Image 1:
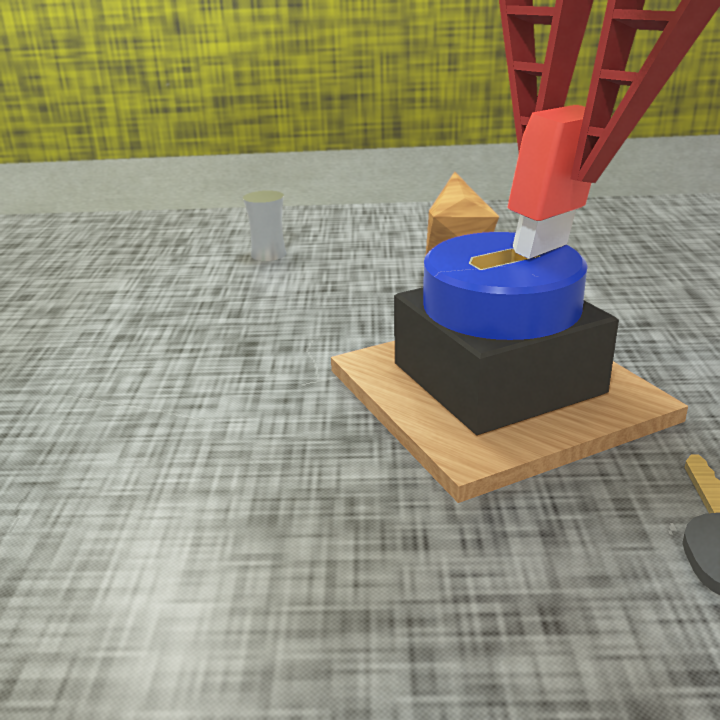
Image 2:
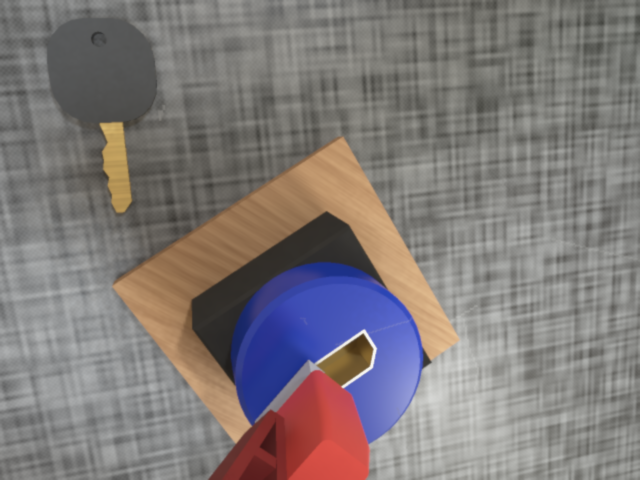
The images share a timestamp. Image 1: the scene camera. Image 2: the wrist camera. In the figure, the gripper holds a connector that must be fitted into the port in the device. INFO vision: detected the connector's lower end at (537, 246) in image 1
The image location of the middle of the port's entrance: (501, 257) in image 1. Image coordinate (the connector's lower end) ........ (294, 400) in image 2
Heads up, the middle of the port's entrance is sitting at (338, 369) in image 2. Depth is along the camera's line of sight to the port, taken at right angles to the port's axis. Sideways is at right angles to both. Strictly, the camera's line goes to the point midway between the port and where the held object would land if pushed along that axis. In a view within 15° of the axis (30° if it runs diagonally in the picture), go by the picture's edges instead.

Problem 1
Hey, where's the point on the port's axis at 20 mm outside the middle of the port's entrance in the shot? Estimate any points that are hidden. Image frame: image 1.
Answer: (505, 192)
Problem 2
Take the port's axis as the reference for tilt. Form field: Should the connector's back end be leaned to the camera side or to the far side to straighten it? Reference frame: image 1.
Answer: The back end should be leaned 2° to the far side.
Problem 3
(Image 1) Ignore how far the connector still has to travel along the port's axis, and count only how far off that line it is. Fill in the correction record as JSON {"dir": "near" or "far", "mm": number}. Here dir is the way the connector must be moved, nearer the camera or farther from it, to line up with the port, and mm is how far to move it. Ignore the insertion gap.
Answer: {"dir": "near", "mm": 7.4}
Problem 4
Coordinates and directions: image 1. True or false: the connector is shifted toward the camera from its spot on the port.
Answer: False
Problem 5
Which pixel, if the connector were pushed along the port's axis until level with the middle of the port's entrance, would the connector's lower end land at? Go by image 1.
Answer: (536, 250)
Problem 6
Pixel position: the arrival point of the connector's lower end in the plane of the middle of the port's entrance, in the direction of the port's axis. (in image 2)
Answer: (293, 397)
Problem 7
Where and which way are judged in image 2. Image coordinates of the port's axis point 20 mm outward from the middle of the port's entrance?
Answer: (362, 409)
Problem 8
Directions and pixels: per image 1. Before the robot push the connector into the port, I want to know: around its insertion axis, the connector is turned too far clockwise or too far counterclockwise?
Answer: Too far counterclockwise
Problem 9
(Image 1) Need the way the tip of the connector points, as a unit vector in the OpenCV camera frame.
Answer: [-0.10, 0.84, 0.53]
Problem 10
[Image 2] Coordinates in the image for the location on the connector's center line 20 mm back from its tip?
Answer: (298, 443)
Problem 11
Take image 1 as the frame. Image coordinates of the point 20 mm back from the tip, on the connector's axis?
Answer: (552, 183)
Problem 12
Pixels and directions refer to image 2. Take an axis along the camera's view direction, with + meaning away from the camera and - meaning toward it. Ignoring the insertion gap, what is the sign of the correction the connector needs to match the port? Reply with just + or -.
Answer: -
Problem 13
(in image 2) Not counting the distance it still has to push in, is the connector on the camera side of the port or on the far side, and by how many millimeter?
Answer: On the far side, 1.2 mm.
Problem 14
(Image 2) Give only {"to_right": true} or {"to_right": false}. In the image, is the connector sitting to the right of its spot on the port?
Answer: {"to_right": false}
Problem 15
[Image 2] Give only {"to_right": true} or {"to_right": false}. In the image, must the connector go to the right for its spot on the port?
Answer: {"to_right": true}
